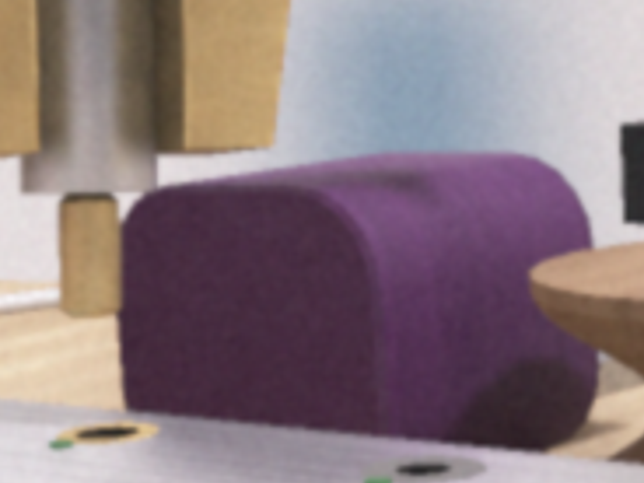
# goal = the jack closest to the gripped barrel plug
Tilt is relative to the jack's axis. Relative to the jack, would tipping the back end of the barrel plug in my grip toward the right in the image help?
No

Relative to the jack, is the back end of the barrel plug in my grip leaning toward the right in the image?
Yes

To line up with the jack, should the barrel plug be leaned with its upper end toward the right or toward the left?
Its upper end should be leaned toward the left.

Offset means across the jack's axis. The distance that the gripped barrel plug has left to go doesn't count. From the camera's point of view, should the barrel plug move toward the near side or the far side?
Toward the near side.

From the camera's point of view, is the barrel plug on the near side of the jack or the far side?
The far side.

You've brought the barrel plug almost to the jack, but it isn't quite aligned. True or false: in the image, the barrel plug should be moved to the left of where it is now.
False

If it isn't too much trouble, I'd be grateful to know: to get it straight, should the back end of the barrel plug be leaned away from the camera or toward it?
Toward
